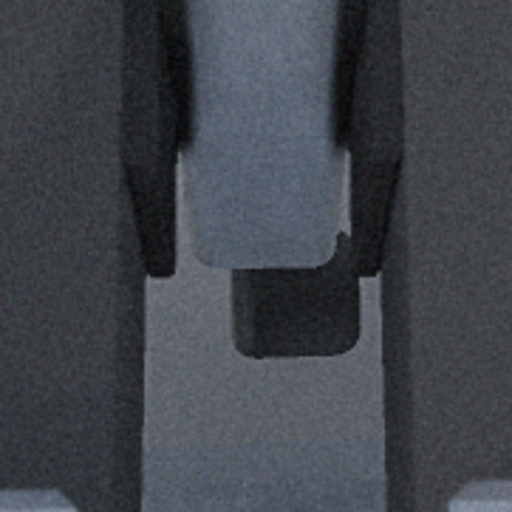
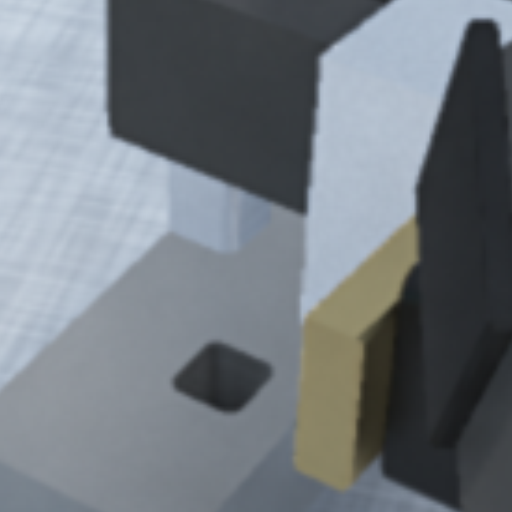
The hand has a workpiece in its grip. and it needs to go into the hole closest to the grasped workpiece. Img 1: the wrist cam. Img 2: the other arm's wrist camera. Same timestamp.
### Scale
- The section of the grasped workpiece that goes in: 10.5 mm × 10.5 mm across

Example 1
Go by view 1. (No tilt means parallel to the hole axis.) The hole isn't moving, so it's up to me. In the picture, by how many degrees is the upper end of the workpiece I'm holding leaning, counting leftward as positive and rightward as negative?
-5°

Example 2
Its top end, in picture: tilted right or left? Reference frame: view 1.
right

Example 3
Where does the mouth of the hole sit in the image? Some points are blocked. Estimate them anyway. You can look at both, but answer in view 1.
(295, 293)

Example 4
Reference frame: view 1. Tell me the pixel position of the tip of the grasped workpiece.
(263, 198)

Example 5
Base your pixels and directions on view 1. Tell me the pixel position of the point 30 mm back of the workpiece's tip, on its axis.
(263, 35)

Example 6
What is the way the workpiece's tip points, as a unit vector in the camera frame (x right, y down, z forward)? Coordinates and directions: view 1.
[-0.08, 0.35, 0.93]

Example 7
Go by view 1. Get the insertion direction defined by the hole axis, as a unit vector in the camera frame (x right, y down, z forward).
[0.02, 0.34, 0.94]

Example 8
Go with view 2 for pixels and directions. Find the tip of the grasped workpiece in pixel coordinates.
(219, 222)

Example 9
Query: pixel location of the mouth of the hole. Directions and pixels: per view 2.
(222, 376)

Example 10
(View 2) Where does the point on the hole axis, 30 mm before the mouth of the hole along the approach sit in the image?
(218, 205)

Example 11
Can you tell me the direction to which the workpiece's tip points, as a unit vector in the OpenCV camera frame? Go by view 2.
[-0.06, 0.80, 0.60]

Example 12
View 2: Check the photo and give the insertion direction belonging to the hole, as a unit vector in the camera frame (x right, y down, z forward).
[-0.01, 0.74, 0.67]

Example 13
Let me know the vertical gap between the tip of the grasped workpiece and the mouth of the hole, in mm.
27.4 mm

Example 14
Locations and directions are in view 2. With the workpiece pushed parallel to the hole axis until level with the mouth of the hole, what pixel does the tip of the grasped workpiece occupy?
(223, 377)

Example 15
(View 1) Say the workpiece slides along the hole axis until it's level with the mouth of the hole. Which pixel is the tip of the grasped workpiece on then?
(293, 295)

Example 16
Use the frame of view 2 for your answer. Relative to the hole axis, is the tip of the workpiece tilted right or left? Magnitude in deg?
Left, 3 degrees
